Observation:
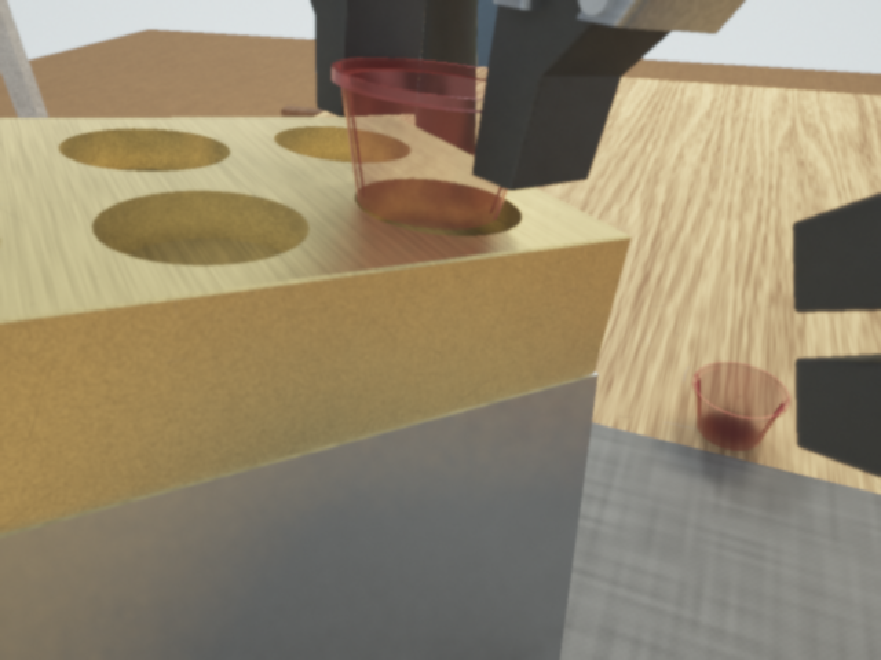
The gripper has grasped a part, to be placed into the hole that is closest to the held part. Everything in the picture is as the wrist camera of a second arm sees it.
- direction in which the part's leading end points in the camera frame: [-0.11, 0.87, 0.48]
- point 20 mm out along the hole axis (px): (451, 100)
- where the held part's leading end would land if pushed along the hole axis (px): (428, 204)
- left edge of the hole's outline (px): (355, 193)
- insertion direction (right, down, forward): [-0.12, 0.87, 0.48]
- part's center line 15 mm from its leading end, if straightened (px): (437, 126)
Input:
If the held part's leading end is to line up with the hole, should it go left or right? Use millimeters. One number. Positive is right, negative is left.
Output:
2
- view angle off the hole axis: 72°
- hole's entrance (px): (438, 204)
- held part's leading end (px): (428, 203)
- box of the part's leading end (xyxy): [357, 181, 498, 229]
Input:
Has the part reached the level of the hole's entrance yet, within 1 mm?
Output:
yes
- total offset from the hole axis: 2 mm
